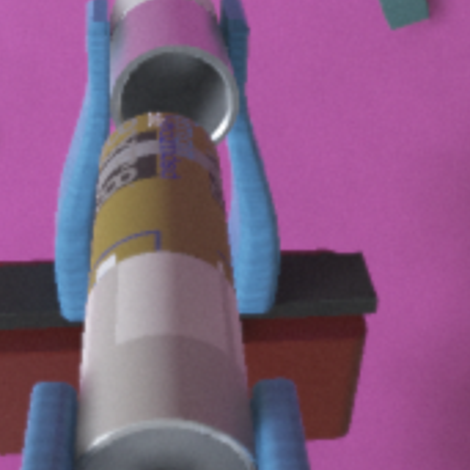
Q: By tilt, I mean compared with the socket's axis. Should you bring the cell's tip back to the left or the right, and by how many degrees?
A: The left, 2°

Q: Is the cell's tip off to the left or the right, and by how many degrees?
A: The right, 2°

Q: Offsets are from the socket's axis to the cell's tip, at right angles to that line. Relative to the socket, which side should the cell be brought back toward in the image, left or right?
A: Right

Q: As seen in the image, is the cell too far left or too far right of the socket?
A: Too far left

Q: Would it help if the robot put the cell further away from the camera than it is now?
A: Yes

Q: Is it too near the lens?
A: Yes

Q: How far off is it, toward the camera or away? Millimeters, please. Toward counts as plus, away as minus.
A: +1 mm
